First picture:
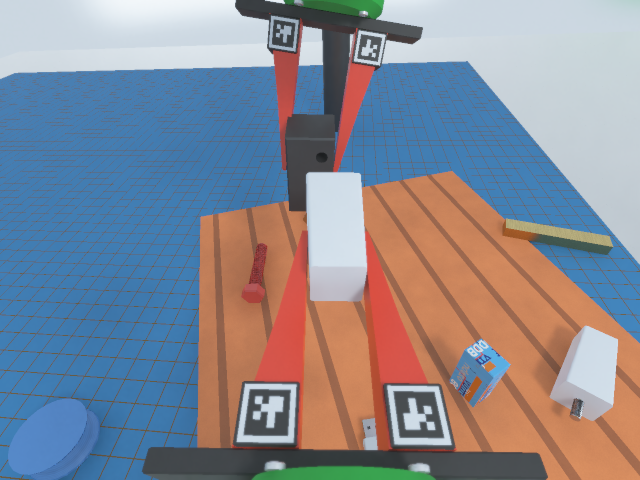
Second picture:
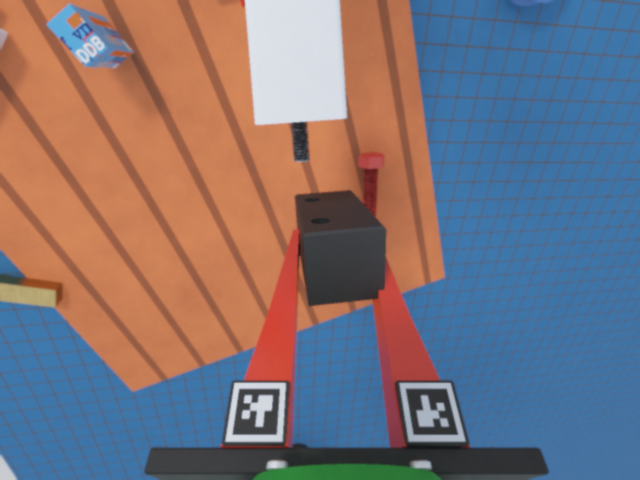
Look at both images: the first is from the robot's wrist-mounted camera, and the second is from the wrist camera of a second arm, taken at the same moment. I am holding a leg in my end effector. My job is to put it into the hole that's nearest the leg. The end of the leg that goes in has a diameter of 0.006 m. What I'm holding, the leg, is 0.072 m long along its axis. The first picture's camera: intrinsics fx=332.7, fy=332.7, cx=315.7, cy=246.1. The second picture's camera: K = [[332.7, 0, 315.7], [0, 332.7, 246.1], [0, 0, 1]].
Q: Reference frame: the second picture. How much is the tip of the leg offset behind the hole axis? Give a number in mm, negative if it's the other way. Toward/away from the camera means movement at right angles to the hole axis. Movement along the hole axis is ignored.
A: -1.0
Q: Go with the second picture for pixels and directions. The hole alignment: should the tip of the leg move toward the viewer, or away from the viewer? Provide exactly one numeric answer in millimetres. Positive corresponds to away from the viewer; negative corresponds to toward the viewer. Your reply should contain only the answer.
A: 1.0
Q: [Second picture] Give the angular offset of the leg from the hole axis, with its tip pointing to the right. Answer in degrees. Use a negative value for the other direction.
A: 0
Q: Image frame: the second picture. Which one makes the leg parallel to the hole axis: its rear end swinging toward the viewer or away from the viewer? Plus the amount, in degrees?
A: away, 4 degrees
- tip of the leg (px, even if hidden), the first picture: (331, 180)
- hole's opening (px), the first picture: (321, 157)
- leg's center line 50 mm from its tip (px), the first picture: (335, 244)
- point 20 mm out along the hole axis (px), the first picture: (321, 178)
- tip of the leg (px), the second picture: (301, 160)
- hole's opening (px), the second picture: (320, 220)
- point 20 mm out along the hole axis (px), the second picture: (317, 165)
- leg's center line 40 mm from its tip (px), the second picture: (291, 18)
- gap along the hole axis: 22.3 mm
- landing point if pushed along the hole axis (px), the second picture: (306, 222)
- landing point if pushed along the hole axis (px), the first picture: (330, 156)
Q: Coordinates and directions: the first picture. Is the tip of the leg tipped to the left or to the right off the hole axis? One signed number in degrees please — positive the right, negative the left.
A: -1
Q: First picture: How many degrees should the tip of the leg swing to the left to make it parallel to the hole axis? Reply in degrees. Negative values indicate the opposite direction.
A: -1
